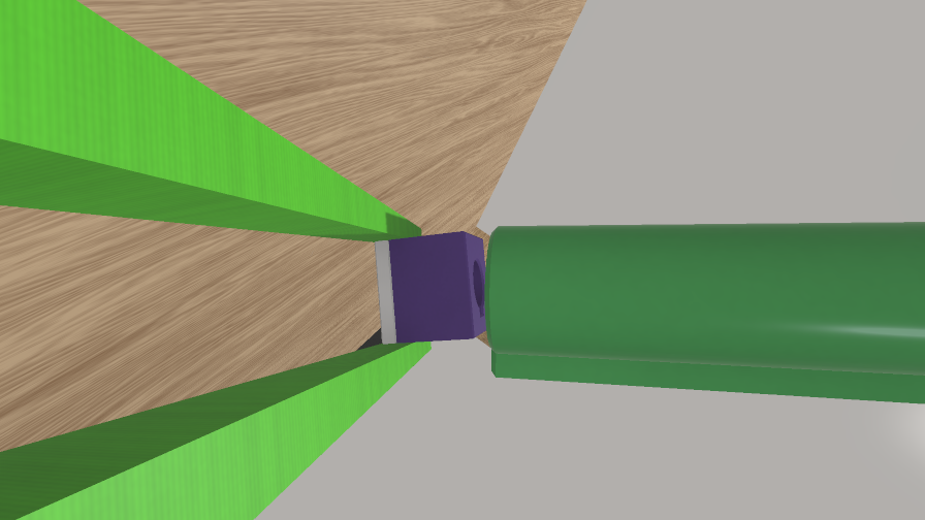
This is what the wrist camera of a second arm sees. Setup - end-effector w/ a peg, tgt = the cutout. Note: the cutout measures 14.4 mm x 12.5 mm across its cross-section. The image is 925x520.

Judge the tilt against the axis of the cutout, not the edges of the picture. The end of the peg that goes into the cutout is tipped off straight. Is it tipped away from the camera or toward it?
toward
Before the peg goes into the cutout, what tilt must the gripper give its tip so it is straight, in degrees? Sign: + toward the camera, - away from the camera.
-2°
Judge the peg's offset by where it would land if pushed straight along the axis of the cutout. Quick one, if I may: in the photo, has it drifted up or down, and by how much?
Down, 1 mm
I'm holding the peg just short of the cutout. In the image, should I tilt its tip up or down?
Down
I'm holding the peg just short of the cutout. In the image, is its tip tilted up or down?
Up
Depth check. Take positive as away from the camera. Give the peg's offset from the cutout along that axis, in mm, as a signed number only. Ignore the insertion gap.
-73
